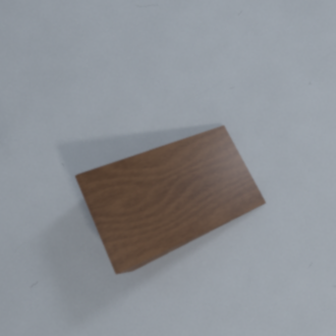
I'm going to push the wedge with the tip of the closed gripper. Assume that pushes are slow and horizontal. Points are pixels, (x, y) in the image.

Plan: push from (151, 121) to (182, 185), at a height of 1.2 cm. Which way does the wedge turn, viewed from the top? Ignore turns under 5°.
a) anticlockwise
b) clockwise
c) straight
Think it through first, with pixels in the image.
In the image, it goes mostly down.
The center of mass is at (159, 201).
The push's line passes right of the center of mass.
Pushing down, right of the center of mass, turns it clockwise.
Answer: b
